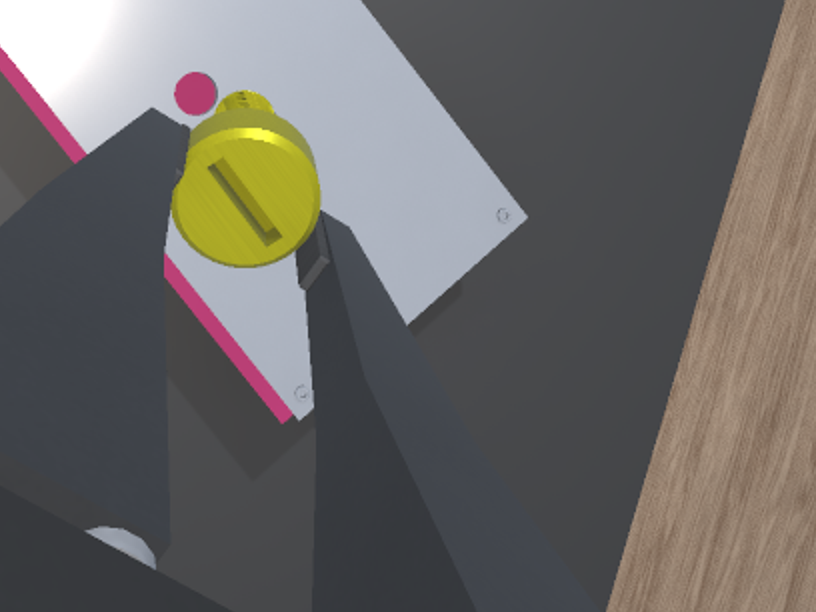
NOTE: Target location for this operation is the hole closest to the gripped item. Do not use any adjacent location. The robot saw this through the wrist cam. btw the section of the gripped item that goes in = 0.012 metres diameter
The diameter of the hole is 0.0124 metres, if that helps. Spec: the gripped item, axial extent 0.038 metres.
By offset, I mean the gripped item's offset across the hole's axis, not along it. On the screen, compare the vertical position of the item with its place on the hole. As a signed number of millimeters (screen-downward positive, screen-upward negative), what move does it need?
-4.0 mm

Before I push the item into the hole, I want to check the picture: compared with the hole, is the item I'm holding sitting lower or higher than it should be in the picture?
lower

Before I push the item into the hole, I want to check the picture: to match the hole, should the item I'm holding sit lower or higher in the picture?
higher

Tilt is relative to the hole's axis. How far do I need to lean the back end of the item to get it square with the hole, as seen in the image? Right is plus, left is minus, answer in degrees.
9°

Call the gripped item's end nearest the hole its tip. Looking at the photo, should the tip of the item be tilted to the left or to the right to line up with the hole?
To the left.

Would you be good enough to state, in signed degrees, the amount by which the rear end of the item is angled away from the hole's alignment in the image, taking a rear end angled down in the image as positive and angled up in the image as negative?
+17°

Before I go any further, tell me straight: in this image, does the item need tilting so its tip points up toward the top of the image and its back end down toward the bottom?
No

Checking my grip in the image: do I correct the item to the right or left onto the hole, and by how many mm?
Right, 0.9 mm

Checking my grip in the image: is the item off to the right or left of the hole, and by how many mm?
Left, 0.9 mm
